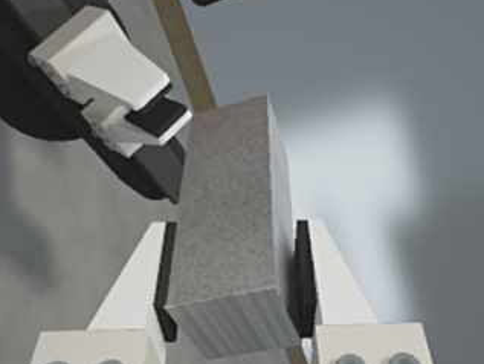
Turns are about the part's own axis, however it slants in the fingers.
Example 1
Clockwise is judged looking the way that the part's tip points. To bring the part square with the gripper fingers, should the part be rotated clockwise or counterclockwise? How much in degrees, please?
Clockwise, 16°
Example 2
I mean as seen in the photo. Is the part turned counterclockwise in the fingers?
Yes
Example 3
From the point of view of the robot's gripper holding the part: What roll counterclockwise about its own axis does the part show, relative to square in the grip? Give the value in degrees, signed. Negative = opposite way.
+16
